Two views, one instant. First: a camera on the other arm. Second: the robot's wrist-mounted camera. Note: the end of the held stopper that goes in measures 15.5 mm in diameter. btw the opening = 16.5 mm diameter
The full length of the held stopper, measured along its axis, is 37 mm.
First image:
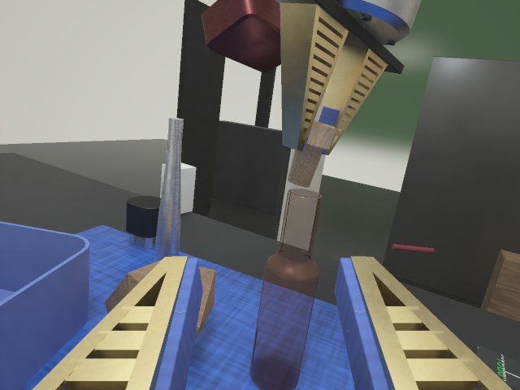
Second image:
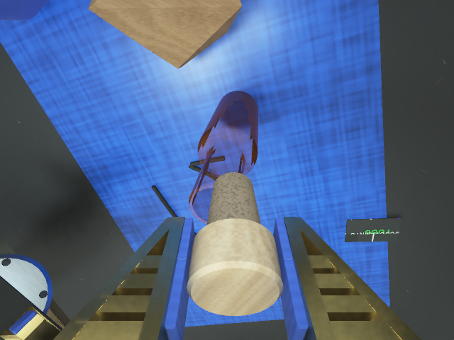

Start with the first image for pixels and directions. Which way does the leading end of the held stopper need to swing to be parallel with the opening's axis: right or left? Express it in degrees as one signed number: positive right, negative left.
8.2

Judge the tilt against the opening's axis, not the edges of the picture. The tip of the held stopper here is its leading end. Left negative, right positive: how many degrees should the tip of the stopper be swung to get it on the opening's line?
8.2°

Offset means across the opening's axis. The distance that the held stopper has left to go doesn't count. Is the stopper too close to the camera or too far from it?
Too far

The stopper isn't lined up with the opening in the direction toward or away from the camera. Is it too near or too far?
Too far

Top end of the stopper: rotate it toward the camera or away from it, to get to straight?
Toward

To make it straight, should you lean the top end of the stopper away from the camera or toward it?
toward

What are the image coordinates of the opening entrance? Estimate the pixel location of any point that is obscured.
(305, 193)

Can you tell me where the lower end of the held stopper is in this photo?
(298, 183)

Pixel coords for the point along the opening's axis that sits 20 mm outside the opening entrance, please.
(311, 158)

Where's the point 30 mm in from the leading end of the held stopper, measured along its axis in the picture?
(314, 134)

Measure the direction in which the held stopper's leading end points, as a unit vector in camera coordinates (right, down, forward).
[-0.28, 0.93, 0.23]

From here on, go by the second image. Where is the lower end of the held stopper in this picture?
(233, 188)

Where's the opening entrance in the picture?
(213, 206)

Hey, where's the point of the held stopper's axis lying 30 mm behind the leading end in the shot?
(234, 266)

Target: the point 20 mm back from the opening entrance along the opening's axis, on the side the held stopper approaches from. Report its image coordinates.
(203, 246)

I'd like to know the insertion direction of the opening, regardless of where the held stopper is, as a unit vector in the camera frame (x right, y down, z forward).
[0.10, -0.48, 0.87]

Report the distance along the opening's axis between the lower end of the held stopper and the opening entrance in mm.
2.5 mm

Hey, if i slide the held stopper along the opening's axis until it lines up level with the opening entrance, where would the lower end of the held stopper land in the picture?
(233, 184)

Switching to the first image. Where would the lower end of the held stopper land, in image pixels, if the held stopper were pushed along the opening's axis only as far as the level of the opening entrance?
(297, 187)
